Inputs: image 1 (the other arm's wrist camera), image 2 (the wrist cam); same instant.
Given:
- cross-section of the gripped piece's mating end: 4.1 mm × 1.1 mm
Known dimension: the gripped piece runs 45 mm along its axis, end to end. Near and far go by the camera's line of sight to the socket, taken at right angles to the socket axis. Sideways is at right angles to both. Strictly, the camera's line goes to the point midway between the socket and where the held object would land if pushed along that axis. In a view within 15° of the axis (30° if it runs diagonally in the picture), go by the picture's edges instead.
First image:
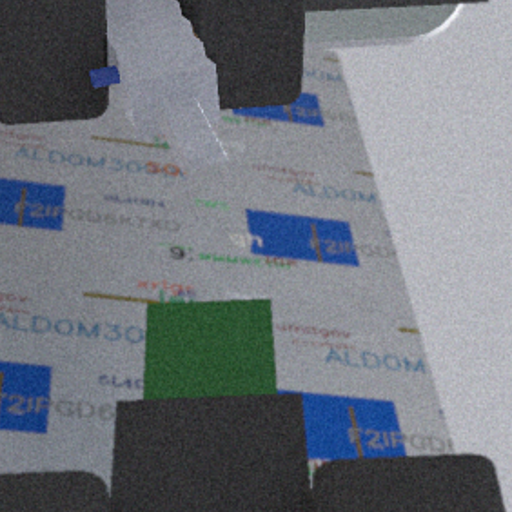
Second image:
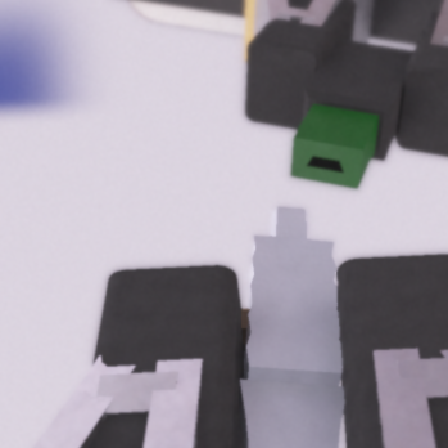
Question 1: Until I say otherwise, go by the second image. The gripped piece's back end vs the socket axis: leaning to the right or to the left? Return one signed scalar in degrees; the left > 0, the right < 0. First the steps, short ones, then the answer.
Leading end at [290, 210]
30 mm back along its center line: [292, 414]
If it were straight, that would be at [188, 400]
The difference has a component of 98.1 px to the right
At about 13.26 px/mm, that's 98.1 / 13.26 = 7.4 mm
Its back end leans asin(7.4 / 30) = 14° that way, so its leading end points to the left
So: -14
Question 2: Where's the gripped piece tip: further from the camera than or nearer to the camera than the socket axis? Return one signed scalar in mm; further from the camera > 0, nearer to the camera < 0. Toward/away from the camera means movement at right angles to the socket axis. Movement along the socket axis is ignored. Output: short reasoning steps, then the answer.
The second image: leading end at [290, 210], socket at [325, 163]
The first image: leading end at [205, 161], socket at [210, 330]
Let g be the gap along the axis, d the offset away from the second image's camera, and s the offset to the right in the second image
s ≈ -1.0 mm
In the second image it looks 6.0 mm out along the axis: 0.49 g + 0.87 d + 0.01 s = 6.0
In the first image it looks 13.7 mm out along the axis: 0.64 g - 0.71 d - 0.29 s = 13.7
Solving: g = 17.6 mm, d = -3.0 mm
So: -3.0
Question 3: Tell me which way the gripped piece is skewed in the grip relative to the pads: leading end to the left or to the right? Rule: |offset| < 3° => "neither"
neither
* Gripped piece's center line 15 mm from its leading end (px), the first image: [160, 73]
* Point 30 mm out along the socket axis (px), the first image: [207, 114]
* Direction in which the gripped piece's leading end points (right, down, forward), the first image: [0.29, 0.64, -0.71]
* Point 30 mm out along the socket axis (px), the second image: [253, 303]
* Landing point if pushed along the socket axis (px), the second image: [328, 141]
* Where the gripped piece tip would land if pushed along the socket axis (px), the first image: [207, 296]
